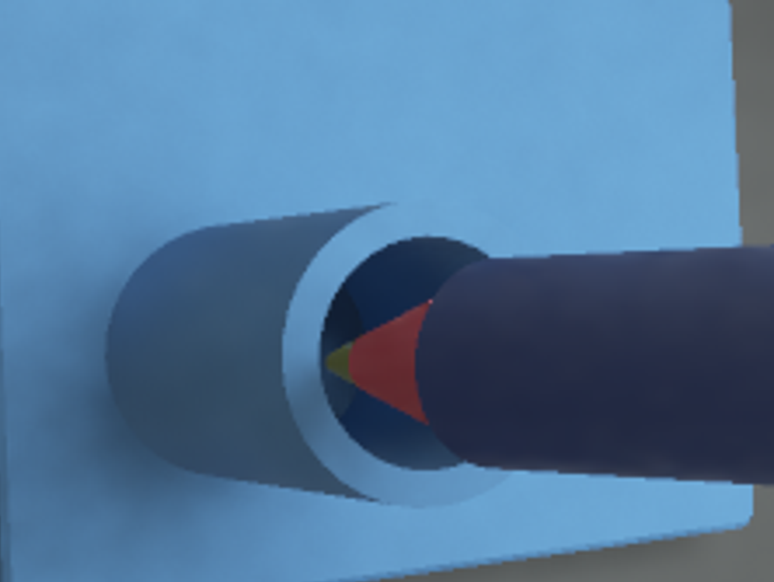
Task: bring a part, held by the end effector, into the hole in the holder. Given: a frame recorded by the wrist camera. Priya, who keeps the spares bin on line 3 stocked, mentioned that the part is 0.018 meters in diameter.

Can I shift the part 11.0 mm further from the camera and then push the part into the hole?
Not yet. Tilt the part's tail end 12.3° nearer to the camera, pivoting on its leading end. Then make that move, and push it straight in.
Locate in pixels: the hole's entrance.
(431, 353)
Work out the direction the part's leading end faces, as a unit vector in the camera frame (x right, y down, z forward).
[-0.76, 0.04, 0.65]
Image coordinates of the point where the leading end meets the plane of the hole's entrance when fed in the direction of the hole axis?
(322, 361)
